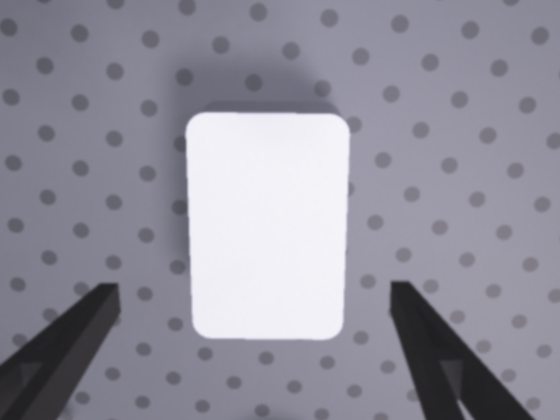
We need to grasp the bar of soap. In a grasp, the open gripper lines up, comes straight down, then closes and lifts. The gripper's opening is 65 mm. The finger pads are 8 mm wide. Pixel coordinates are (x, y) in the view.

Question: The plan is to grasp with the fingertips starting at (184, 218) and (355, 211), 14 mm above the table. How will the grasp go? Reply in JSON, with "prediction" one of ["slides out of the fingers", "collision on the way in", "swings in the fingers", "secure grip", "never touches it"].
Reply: {"prediction": "secure grip"}
